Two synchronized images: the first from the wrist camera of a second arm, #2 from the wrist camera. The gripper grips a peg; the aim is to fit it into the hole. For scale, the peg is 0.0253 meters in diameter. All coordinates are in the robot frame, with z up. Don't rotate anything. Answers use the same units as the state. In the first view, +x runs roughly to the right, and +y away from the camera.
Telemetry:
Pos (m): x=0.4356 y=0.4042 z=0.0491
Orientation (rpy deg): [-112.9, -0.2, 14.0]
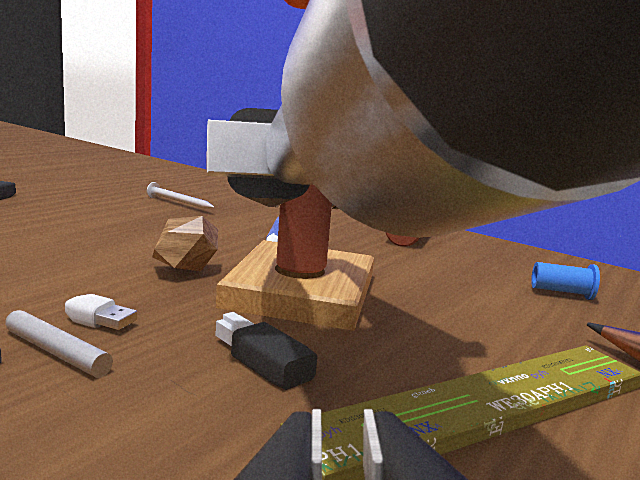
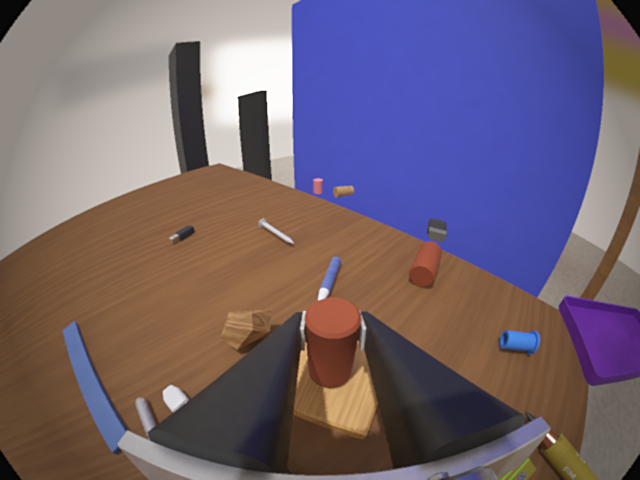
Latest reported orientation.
[-112.9, -0.2, 14.0]
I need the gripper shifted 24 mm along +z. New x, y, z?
x=0.4356 y=0.4042 z=0.0731
